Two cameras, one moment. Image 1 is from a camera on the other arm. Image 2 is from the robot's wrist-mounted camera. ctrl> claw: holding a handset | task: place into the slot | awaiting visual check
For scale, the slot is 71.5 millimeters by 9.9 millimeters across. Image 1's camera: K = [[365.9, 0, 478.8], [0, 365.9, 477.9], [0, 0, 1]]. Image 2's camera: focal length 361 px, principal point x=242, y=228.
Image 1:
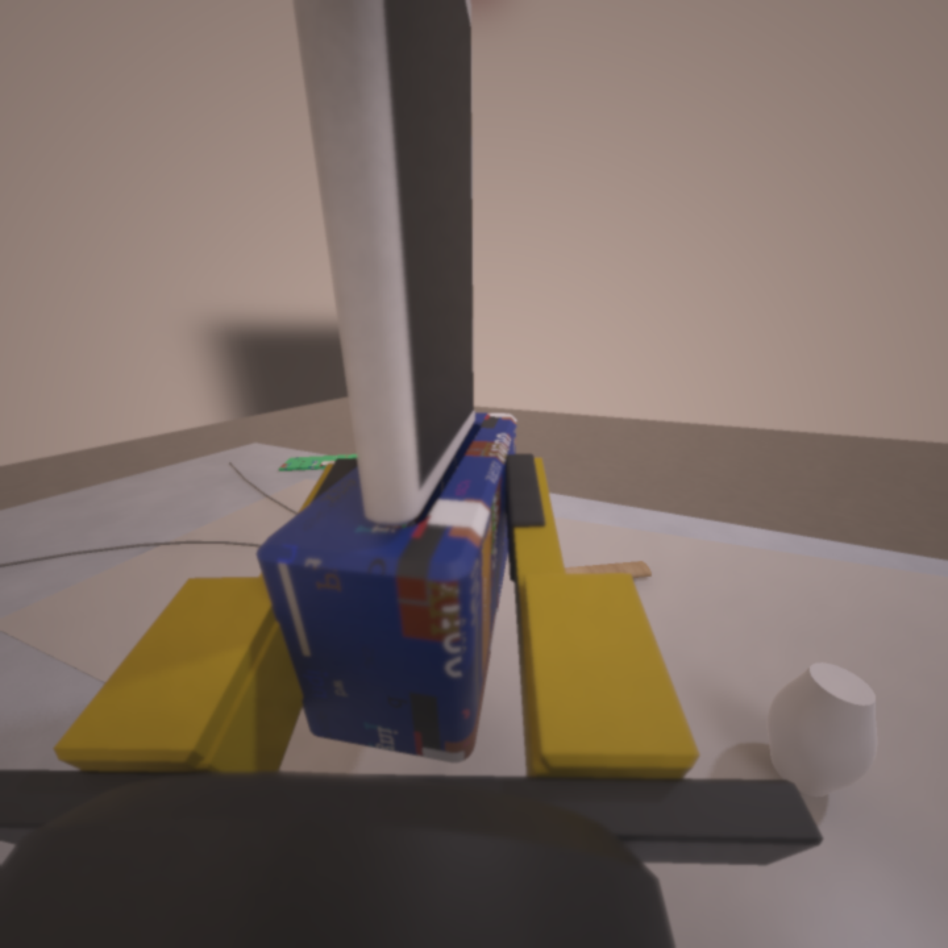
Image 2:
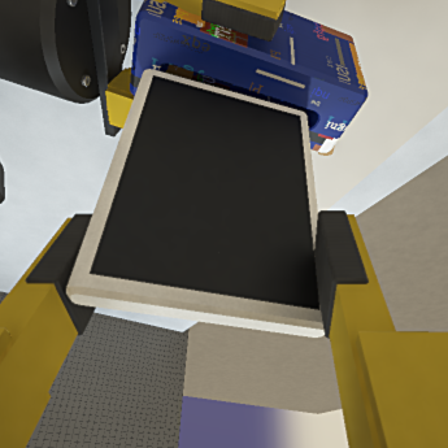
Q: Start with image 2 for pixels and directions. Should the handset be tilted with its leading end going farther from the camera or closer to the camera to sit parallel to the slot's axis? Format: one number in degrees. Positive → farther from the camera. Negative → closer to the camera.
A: 0

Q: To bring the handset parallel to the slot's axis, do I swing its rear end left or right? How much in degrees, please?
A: Left, 1°

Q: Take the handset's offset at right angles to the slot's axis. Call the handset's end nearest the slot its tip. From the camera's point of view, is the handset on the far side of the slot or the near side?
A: The near side

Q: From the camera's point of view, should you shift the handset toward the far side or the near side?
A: The far side

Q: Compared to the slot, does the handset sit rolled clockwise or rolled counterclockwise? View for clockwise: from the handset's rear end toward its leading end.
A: Counterclockwise

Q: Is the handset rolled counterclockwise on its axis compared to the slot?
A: Yes

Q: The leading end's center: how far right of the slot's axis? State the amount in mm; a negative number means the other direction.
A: -6

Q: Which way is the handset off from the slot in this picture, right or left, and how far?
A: Left, 6 mm

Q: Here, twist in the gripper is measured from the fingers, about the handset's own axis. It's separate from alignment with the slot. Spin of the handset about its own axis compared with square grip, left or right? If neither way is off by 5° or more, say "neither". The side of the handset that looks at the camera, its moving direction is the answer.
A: Right
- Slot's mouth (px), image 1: x=443, y=456
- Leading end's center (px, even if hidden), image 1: x=437, y=456
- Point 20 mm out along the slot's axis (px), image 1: x=439, y=379
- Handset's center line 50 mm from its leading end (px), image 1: x=425, y=217
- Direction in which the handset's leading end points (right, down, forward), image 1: [0.00, 0.92, 0.40]
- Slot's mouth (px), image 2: x=241, y=99
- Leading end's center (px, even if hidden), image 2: x=227, y=98
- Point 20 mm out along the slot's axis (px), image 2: x=239, y=129
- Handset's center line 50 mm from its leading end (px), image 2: x=219, y=185
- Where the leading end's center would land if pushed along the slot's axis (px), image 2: x=228, y=95
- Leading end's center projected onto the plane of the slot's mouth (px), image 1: x=438, y=464
